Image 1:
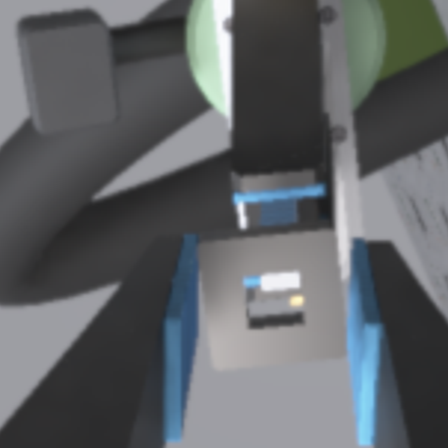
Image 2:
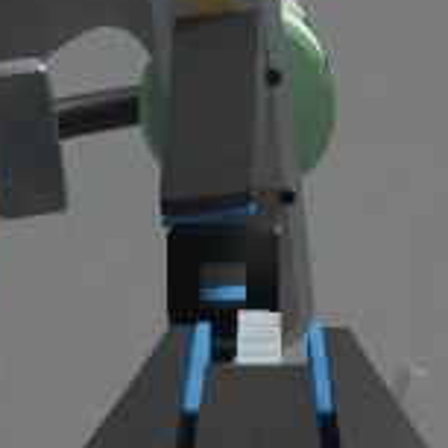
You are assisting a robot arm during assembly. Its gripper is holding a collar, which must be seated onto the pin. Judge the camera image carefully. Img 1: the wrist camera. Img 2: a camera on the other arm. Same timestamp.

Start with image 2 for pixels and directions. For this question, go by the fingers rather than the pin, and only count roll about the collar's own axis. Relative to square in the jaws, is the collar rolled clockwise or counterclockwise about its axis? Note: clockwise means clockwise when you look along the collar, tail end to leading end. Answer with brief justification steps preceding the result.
Across its leading end, its midline runs from (167, 285) to (279, 286)
Square in the fingers, that would run from (167, 292) to (279, 279)
So it's rolled about 7° counterclockwise
Answer: counterclockwise
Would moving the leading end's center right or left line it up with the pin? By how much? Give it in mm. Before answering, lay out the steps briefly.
Leading end at (223, 285), pin at (259, 330)
Gap along the axis ≈ 22.9 mm
Pushed straight on, it lands at (218, 331)
Its miss has a component of 40.7 px left
Scale that way ≈ 6.37 px/mm
Offset = 40.7 / 6.37 = 6.4 mm
Answer: right, 6.4 mm
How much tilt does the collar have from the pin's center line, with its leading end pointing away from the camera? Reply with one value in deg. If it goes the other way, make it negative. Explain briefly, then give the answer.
Leading end at (223, 285)
10 mm back along its center line: (225, 269)
If it were straight, that would be at (225, 268)
The difference has a component of 0.1 px away from the camera
At about 5.23 px/mm, that's 0.1 / 5.23 = 0.0 mm
Its tail end leans asin(0.0 / 10) = 0° that way
Answer: 0
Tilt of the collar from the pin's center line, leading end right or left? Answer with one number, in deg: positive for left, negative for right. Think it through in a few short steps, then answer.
Leading end at (223, 285)
10 mm back along its center line: (225, 269)
If it were straight, that would be at (225, 268)
The difference has a component of 0.1 px left
At about 5.45 px/mm, that's 0.1 / 5.45 = 0.0 mm
Its tail end leans asin(0.0 / 10) = 0° that way
Answer: 0
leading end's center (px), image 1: (274, 288)
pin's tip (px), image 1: (279, 271)
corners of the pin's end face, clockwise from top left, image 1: (257, 255), (296, 251), (300, 287), (262, 290)
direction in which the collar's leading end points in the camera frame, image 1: [-0.02, -0.30, 0.95]
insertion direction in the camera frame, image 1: [-0.02, -0.30, 0.95]
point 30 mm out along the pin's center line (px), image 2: (259, 273)
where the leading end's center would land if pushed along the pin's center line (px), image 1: (275, 234)
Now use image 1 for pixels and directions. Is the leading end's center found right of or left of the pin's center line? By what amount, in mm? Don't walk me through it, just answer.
left, 0.7 mm
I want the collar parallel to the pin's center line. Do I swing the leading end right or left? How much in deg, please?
0 degrees
